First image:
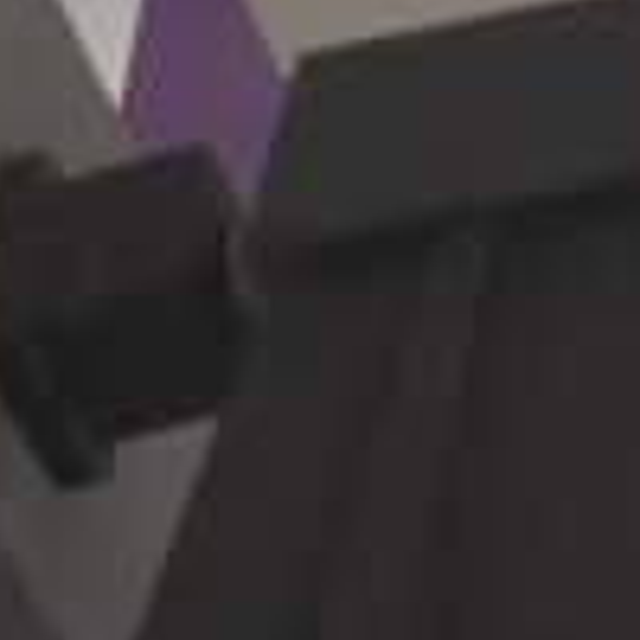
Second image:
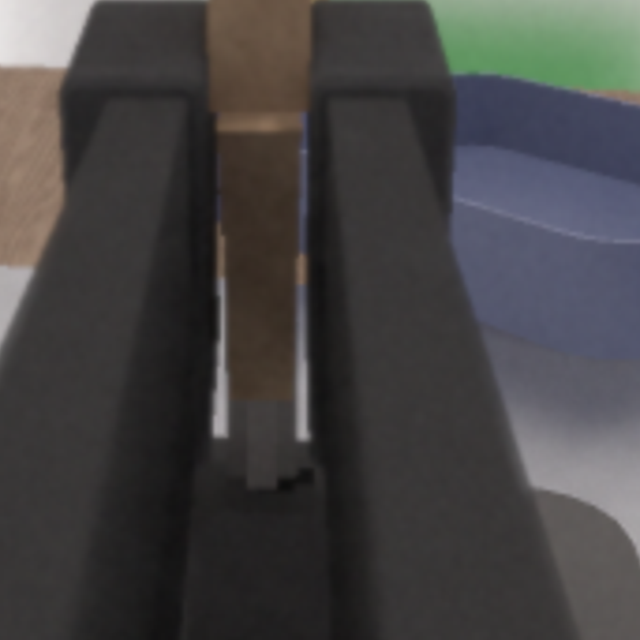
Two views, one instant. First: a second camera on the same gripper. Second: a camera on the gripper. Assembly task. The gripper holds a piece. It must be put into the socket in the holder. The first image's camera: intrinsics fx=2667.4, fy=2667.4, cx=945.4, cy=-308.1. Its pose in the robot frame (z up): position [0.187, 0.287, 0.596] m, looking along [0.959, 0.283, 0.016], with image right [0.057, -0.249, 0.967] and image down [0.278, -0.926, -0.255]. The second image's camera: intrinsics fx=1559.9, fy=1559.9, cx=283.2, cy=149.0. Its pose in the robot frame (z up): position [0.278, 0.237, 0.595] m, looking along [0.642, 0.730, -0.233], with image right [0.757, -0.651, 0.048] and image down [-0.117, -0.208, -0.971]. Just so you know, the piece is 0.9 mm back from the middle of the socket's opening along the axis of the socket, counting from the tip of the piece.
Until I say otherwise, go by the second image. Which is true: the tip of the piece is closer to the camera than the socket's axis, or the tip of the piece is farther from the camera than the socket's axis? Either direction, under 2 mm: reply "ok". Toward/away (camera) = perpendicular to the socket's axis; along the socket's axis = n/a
ok
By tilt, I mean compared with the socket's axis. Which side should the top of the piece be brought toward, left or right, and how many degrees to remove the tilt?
Right, 3°
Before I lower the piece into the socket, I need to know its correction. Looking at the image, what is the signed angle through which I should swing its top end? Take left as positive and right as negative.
-3°
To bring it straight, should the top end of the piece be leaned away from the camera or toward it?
Lean it 9 degrees away from the camera.
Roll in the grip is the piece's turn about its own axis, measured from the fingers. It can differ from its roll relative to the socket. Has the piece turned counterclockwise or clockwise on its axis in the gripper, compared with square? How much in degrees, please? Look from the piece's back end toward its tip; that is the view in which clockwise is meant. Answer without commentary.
1 deg counterclockwise
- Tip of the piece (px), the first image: (241, 272)
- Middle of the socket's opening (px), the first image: (233, 271)
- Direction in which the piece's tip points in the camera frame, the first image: [-0.97, 0.21, 0.14]
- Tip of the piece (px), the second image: (262, 468)
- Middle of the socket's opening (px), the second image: (274, 474)
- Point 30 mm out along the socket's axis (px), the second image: (297, 34)
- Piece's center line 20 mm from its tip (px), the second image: (260, 193)
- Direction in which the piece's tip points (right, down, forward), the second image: [0.00, 0.92, 0.38]
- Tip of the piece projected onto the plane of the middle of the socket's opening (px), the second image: (261, 481)
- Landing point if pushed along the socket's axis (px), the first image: (226, 276)
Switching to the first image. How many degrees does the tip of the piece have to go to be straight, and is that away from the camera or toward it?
9°, toward the camera
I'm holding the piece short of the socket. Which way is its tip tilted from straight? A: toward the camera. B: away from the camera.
B
